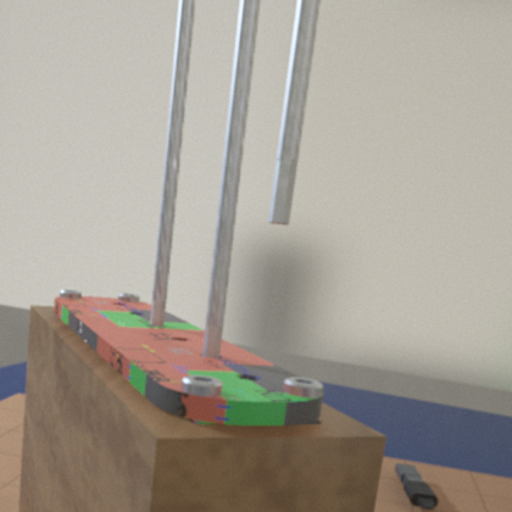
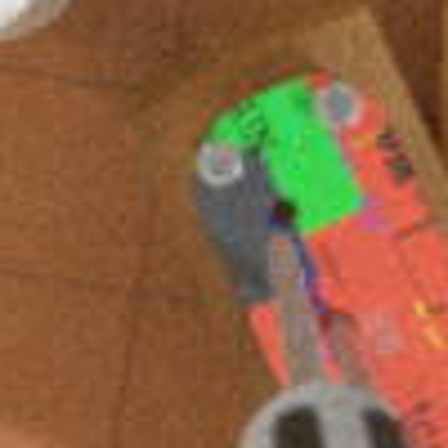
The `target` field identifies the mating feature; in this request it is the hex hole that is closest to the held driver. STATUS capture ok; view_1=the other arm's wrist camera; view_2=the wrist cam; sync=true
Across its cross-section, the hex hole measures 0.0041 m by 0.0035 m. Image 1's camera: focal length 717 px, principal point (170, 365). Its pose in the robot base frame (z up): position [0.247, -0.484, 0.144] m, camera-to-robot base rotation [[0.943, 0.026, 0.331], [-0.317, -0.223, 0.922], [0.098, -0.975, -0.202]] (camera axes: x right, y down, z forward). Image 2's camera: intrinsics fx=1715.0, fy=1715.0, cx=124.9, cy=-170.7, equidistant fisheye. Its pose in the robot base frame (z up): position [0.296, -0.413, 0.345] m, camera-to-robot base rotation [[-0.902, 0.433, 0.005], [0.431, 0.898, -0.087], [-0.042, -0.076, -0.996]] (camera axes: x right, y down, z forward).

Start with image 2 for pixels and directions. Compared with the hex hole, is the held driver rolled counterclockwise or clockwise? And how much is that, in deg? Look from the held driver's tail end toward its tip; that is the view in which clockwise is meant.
Unclear from this view: probably between 35° clockwise and 6° counterclockwise. A closer look or another angle would help.
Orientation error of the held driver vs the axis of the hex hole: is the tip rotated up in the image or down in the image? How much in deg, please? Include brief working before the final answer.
Tip at (279, 244)
50 mm back along its center line: (299, 340)
If it were straight, that would be at (306, 335)
The difference has a component of 4.7 px down in the image
At about 10.84 px/mm, that's 4.7 / 10.84 = 0.4 mm
Its tail end leans asin(0.4 / 50) = 0° that way
=> 0°
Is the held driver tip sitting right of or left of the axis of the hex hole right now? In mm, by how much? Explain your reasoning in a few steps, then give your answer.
Tip at (279, 244), hex hole at (283, 211)
Gap along the axis ≈ 25.6 mm
Pushed straight in, it lands at (270, 212)
Its miss has a component of 13.1 px left
Scale that way ≈ 7.54 px/mm
Offset = 13.1 / 7.54 = 1.7 mm
=> 1.7 mm left
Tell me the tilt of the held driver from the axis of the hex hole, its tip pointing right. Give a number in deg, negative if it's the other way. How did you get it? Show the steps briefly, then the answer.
Tip at (279, 244)
50 mm back along its center line: (299, 340)
If it were straight, that would be at (306, 335)
The difference has a component of 6.5 px left
At about 11.23 px/mm, that's 6.5 / 11.23 = 0.6 mm
Its tail end leans asin(0.6 / 50) = 1° that way, so its tip points right
=> 1
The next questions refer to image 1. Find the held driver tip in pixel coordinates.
(278, 224)
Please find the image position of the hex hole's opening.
(248, 377)
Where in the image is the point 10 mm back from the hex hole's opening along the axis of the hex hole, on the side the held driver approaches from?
(255, 318)
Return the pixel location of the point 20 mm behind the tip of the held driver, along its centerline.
(296, 93)
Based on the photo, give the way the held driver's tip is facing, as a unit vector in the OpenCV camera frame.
[-0.11, 0.97, 0.19]
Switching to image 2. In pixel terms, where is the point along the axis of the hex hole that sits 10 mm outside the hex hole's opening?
(287, 223)
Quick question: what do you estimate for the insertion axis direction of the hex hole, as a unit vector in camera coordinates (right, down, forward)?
[0.04, 0.08, 1.00]
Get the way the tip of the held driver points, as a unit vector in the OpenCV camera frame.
[0.05, 0.07, 1.00]
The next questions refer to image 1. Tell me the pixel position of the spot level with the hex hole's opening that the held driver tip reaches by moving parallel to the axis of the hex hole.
(258, 378)
